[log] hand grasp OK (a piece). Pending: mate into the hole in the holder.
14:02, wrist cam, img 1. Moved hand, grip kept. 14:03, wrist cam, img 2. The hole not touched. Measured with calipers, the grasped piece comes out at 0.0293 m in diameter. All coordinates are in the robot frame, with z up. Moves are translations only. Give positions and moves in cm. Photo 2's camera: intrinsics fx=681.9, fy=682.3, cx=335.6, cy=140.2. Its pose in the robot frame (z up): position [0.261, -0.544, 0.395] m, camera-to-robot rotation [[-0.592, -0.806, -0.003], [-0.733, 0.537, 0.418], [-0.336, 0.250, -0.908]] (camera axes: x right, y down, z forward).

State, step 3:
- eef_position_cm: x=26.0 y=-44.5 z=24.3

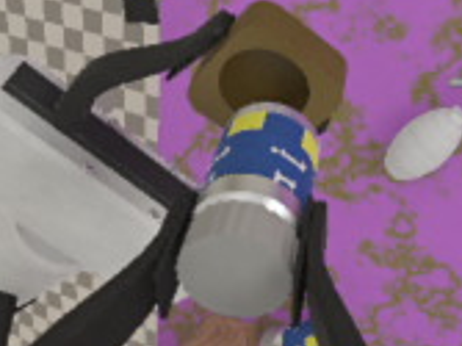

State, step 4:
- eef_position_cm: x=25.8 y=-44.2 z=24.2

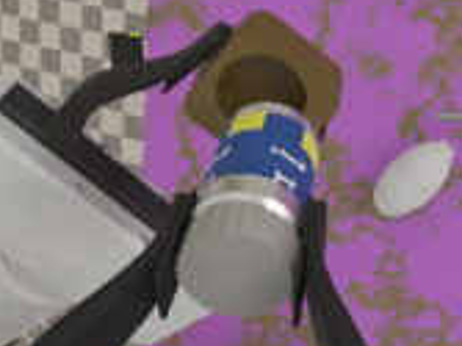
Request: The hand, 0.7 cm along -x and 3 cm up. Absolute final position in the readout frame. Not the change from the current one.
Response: x=25.1 y=-44.2 z=27.2
